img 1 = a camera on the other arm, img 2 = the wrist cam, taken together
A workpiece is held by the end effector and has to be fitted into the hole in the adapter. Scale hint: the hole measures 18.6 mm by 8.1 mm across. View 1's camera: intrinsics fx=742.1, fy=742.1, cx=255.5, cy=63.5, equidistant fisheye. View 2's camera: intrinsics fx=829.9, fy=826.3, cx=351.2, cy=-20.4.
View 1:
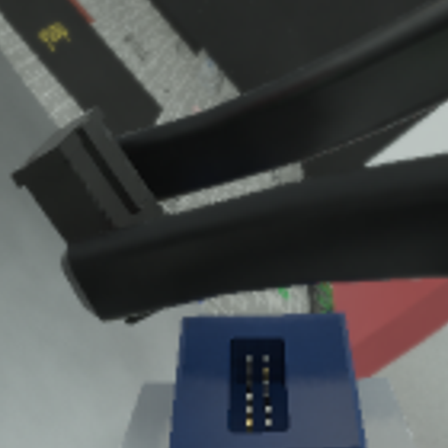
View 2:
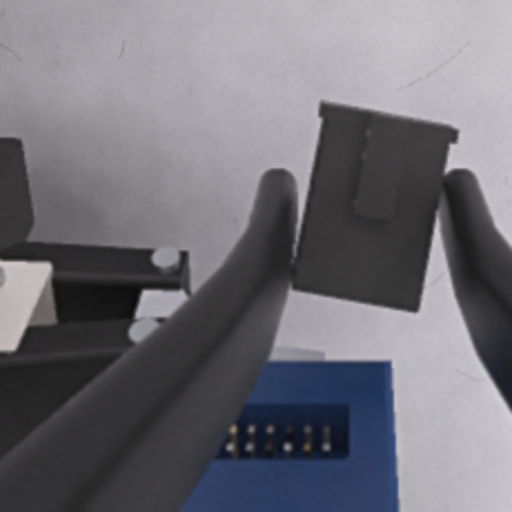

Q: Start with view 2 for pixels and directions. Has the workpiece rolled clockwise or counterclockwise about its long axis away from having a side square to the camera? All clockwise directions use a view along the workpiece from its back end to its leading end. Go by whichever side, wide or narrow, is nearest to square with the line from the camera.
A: counterclockwise

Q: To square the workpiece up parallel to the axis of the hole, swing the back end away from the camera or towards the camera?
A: towards

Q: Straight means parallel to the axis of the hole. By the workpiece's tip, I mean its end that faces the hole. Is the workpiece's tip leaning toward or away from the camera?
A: It's leaning toward the camera.

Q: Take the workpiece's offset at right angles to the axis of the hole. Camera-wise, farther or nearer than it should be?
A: Farther

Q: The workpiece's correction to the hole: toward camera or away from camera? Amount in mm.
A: Toward camera, 13 mm.

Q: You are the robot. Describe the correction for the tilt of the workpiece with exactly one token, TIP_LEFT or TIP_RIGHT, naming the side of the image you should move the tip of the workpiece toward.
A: TIP_RIGHT

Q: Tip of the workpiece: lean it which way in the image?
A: Right

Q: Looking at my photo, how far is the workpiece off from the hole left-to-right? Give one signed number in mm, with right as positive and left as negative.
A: +11 mm

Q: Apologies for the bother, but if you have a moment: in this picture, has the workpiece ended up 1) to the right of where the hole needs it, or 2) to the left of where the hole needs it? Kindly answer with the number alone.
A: 1

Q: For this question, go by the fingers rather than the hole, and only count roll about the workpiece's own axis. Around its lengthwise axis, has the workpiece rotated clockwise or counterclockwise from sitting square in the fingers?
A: counterclockwise
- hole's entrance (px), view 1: (257, 382)
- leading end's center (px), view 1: (161, 284)
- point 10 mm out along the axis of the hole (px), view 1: (256, 331)
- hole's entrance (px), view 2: (278, 430)
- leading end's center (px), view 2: (353, 294)
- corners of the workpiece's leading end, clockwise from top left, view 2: (290, 275), (412, 298), (419, 314), (289, 290)
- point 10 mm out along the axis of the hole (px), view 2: (275, 378)
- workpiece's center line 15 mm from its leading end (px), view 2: (373, 187)
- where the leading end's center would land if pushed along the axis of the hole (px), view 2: (353, 345)
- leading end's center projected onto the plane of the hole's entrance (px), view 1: (167, 335)

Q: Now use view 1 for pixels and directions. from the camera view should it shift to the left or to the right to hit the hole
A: to the right

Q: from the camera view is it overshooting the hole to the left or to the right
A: to the left
